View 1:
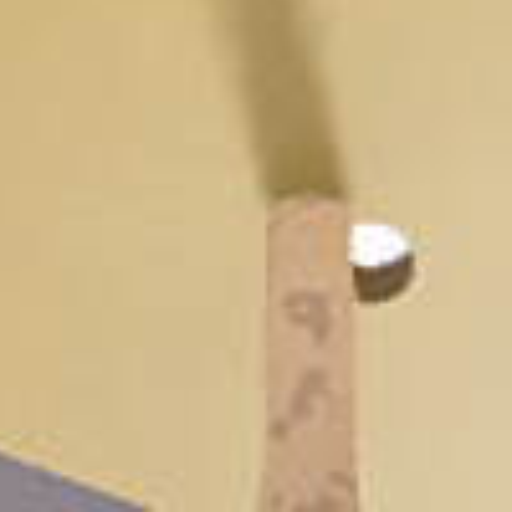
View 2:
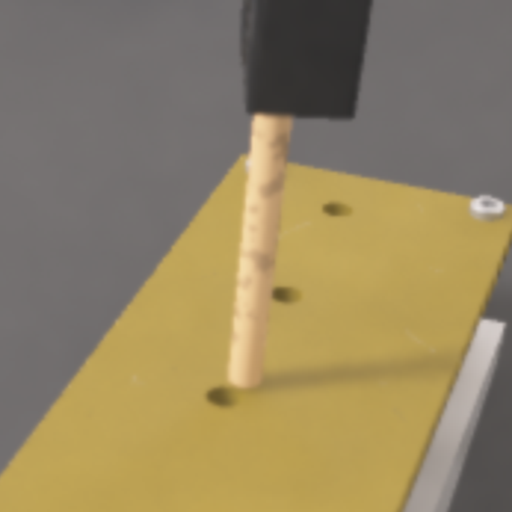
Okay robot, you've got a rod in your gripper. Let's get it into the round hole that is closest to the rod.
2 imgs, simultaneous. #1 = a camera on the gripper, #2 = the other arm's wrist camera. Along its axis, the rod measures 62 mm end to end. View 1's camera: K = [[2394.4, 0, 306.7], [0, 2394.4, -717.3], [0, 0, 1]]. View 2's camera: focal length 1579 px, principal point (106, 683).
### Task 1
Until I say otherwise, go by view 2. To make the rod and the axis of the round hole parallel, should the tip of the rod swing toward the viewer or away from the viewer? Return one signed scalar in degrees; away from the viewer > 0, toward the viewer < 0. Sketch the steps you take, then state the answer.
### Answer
Tip at (245, 378)
30 mm back along its center line: (266, 183)
If it were straight, that would be at (266, 178)
The difference has a component of 4.1 px toward the viewer
At about 3.33 px/mm, that's 4.1 / 3.33 = 1.2 mm
Its tail end leans asin(1.2 / 30) = 2° that way, so its tip points away from the viewer
Answer: -2
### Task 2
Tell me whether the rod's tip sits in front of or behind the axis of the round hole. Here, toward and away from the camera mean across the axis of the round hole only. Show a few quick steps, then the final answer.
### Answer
View 2: tip at (245, 378), round hole at (224, 396)
View 1: tip at (310, 228), round hole at (367, 265)
Let g be the gap along the axis, d the offset away from view 2's camera, and s the offset to the right in view 2
s ≈ 2.7 mm
In view 2 it looks 2.9 mm out along the axis: 0.85 g + 0.53 d = 2.9
In view 1 it looks -3.2 mm across the axis (right is positive): -0.99 d + 0.15 s = -3.2
Solving: g = 1.1 mm, d = 3.6 mm
Answer: Behind
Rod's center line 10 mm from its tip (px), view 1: (309, 363)
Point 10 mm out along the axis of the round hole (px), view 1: (364, 399)
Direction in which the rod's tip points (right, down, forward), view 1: [0.00, -0.31, 0.95]
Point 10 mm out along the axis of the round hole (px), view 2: (230, 334)
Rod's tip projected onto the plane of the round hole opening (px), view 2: (244, 384)
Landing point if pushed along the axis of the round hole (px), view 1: (310, 215)
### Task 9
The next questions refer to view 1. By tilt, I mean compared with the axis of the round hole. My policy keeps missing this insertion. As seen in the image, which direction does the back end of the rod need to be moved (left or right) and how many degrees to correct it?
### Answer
Left, 2 degrees
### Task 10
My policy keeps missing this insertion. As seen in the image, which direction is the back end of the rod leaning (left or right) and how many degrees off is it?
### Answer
Right, 2 degrees
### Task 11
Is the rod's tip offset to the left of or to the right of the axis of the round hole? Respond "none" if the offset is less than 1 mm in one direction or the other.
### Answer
Left
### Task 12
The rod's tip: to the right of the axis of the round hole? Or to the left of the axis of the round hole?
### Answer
Left
